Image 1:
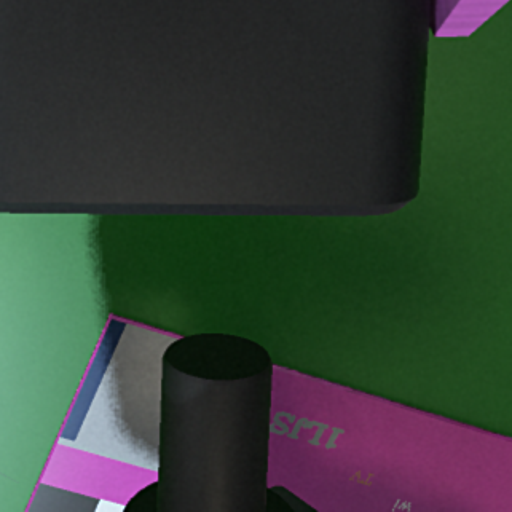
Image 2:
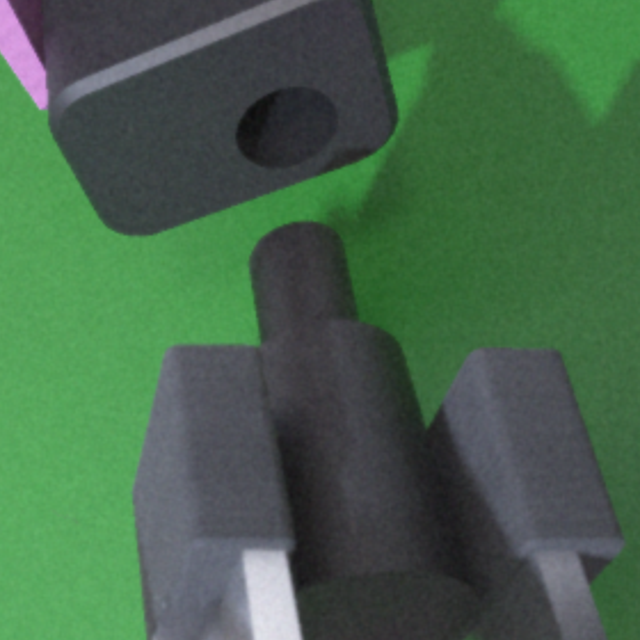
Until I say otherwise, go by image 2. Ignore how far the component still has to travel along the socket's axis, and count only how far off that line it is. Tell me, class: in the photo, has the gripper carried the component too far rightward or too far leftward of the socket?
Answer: It has carried it too far leftward.
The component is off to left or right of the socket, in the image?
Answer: Left
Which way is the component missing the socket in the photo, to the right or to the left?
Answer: It's missing it to the left.
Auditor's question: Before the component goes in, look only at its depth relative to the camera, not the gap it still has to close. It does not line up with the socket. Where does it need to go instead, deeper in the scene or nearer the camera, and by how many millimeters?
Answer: Nearer the camera, 0.8 mm
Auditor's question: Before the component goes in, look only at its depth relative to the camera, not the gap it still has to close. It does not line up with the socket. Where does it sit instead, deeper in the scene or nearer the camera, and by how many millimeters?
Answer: Deeper in the scene, 0.8 mm
